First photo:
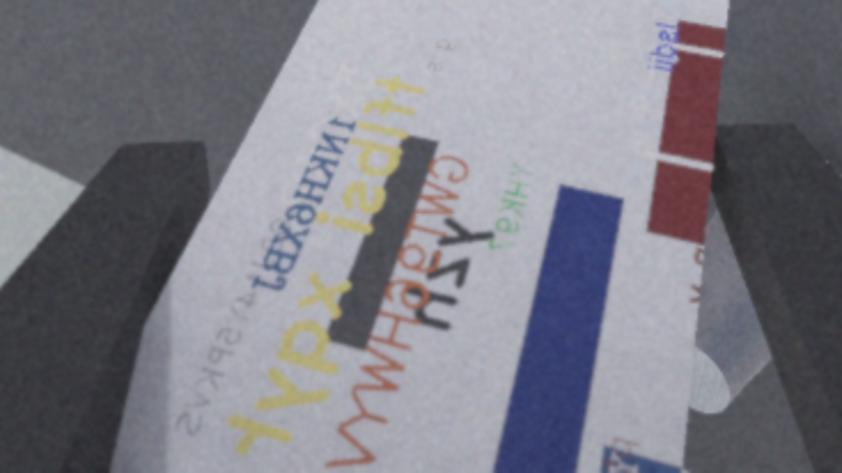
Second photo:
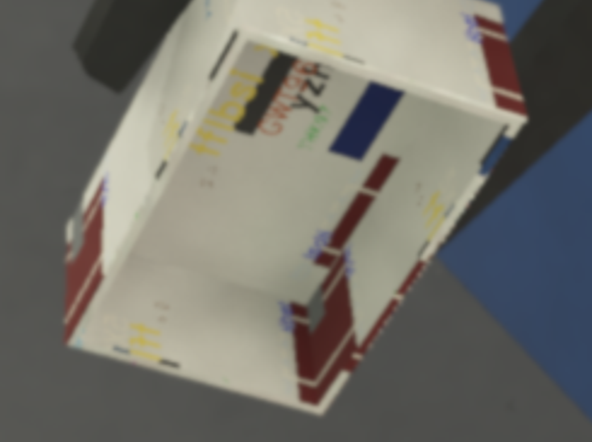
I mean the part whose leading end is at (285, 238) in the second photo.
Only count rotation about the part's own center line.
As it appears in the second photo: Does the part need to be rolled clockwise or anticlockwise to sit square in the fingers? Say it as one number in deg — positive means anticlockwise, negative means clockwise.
-16.7
